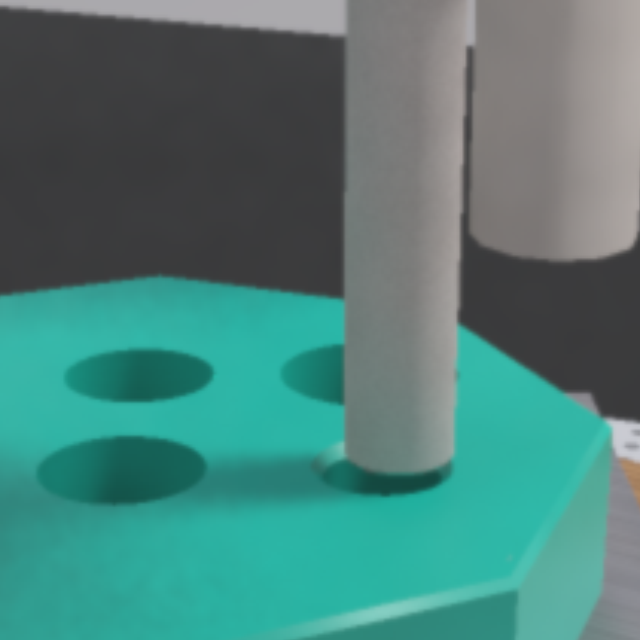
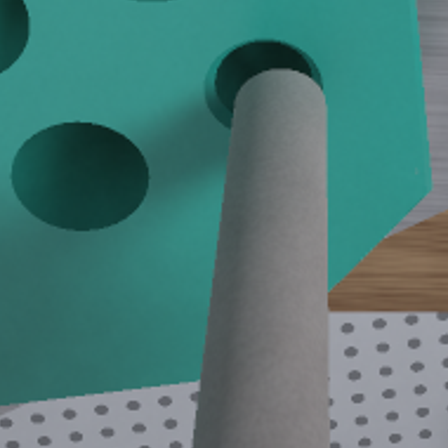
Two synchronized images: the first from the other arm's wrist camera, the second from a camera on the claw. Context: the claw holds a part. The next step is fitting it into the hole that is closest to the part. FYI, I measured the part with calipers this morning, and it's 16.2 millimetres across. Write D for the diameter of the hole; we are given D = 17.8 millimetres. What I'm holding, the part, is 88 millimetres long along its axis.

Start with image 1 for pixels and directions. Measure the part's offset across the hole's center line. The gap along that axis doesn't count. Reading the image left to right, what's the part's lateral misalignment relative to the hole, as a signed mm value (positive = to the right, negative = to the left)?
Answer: +2 mm

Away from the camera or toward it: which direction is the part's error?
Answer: Toward the camera.

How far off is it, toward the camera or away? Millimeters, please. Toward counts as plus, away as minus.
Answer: +2 mm

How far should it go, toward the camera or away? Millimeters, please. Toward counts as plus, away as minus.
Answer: -2 mm
